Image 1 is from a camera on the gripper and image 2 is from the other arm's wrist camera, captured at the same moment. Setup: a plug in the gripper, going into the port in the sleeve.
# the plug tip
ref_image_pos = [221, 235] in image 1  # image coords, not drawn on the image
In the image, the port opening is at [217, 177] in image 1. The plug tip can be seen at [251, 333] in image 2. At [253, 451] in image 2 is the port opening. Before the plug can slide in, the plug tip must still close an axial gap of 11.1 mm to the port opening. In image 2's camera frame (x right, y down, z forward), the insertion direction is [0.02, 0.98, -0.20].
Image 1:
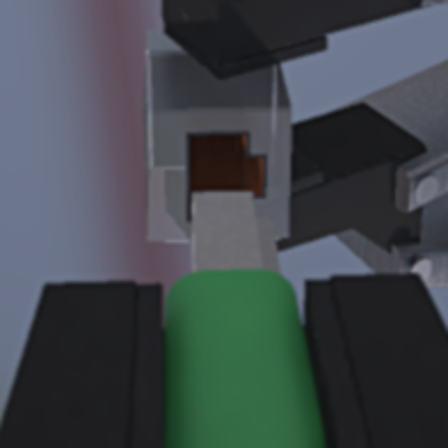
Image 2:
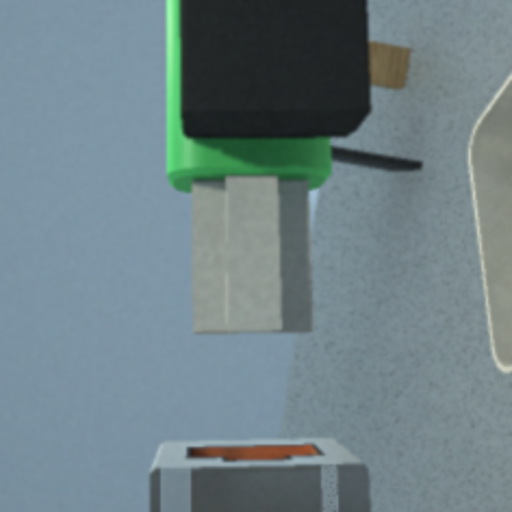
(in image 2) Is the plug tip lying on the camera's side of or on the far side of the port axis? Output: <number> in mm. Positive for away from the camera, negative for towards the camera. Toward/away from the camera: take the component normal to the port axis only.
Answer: 0.1
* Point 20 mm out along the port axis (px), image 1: [227, 292]
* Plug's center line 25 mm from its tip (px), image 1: [238, 427]
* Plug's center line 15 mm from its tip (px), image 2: [248, 184]
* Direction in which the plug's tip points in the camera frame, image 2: [0.02, 0.98, -0.20]
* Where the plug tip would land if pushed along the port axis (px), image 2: [253, 451]
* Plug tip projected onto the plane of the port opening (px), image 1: [216, 177]

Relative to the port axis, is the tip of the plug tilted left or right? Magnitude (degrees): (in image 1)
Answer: 0.0 deg
